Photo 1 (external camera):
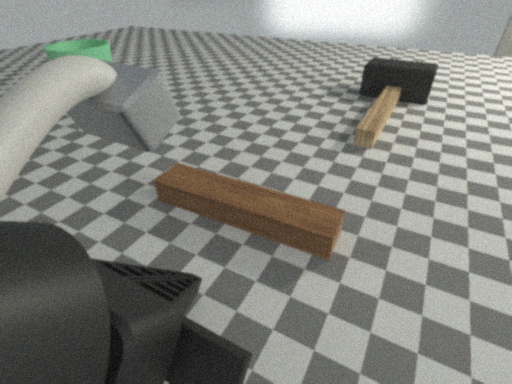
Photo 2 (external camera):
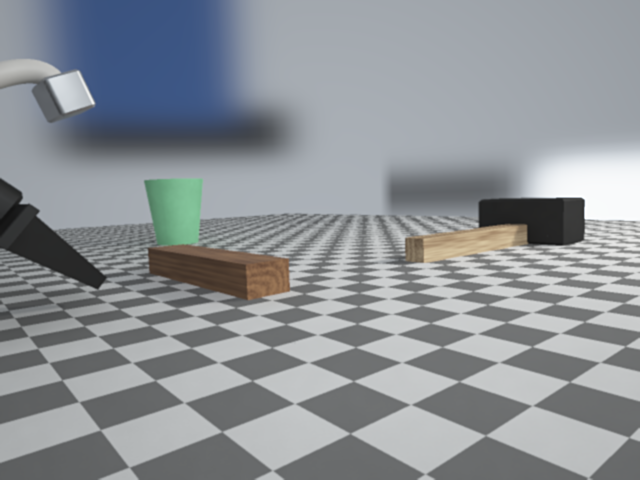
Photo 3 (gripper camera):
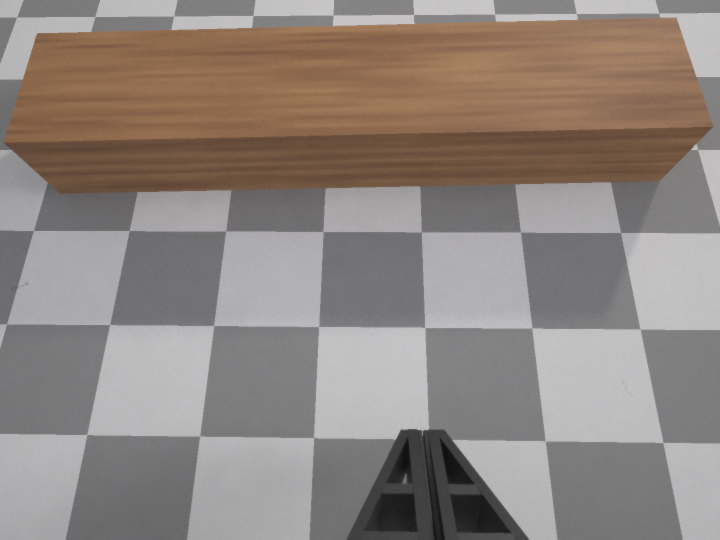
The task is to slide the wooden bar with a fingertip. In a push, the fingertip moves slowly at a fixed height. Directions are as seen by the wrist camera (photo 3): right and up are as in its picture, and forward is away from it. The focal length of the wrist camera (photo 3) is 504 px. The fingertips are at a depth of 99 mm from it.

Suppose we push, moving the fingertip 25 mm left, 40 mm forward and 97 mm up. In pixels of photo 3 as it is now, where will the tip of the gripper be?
(313, 46)

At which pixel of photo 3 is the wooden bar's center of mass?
(355, 109)

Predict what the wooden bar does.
It slides, and turns clockwise by about 20° (seen from above).

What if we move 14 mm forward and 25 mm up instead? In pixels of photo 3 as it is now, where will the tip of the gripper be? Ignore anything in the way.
(413, 312)
